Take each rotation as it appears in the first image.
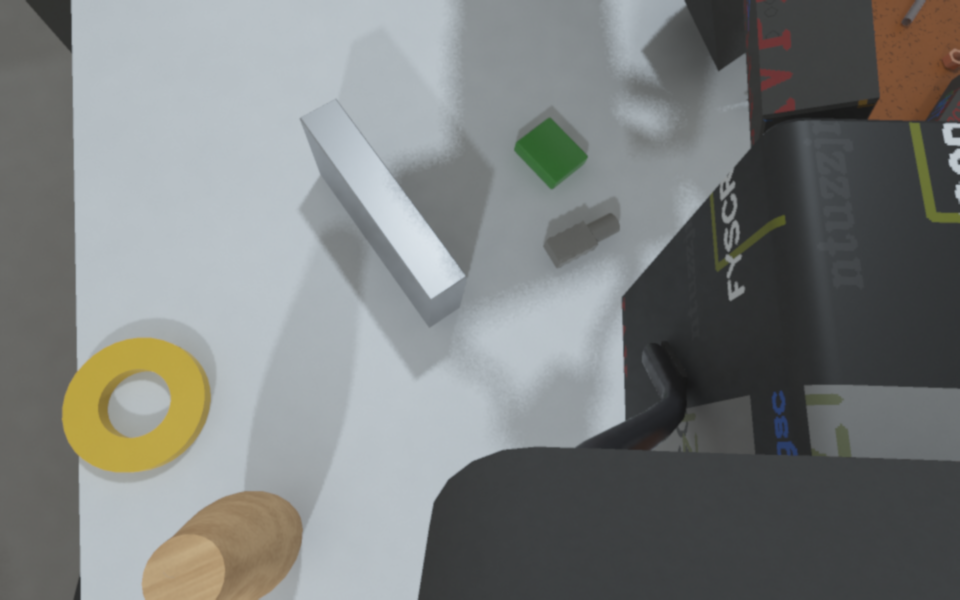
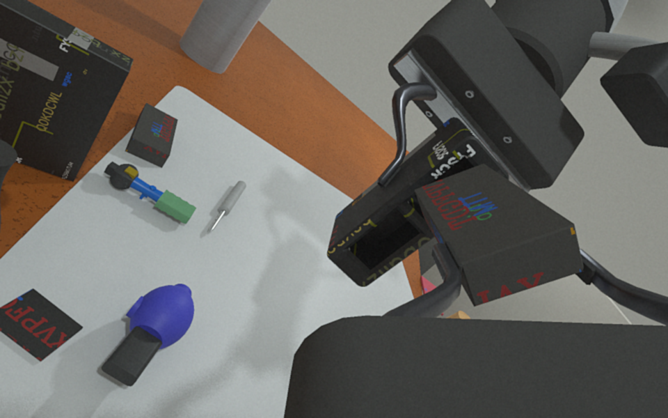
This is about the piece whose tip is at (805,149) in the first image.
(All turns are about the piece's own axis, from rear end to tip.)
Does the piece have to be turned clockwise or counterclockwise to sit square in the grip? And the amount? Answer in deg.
counterclockwise, 24°
